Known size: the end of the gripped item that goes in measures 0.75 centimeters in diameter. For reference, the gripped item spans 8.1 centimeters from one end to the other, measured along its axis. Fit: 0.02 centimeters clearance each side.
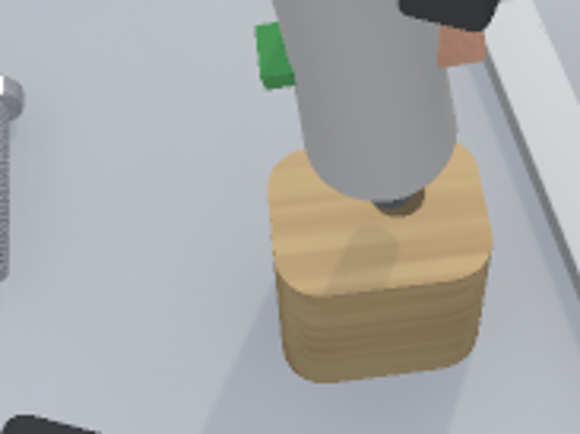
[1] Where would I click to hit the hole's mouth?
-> (397, 192)
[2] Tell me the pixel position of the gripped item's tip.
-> (390, 185)
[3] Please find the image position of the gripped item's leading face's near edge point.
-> (389, 210)
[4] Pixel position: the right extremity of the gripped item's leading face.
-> (416, 186)
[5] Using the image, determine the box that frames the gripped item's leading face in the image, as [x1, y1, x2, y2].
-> [364, 162, 416, 210]
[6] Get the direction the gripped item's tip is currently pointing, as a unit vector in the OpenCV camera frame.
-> [0.05, 0.51, 0.86]
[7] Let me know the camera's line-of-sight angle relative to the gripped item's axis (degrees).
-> 25°
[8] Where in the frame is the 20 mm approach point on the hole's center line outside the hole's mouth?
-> (401, 115)
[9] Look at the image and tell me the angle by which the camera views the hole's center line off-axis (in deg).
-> 32°
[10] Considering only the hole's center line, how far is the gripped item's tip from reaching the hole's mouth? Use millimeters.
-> 6.2 mm
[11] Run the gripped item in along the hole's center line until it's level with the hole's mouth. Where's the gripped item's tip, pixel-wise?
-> (389, 208)
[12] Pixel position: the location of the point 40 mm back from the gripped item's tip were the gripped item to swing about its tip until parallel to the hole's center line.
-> (397, 8)
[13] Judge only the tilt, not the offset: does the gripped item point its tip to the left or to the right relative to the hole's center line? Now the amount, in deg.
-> Right, 5°
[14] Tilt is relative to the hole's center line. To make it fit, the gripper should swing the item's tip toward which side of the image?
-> Left
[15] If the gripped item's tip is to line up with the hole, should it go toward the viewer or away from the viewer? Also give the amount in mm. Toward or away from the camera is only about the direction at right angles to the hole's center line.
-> Away, 2.8 mm
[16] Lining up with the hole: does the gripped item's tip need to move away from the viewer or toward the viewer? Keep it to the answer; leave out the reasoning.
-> Away
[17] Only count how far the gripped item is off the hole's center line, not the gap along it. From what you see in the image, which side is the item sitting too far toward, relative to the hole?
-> The left
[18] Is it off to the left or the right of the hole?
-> left
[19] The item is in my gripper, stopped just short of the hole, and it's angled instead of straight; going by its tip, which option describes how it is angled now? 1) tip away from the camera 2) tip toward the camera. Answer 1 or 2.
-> 1
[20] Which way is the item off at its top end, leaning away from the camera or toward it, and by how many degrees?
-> Toward the camera, 8°
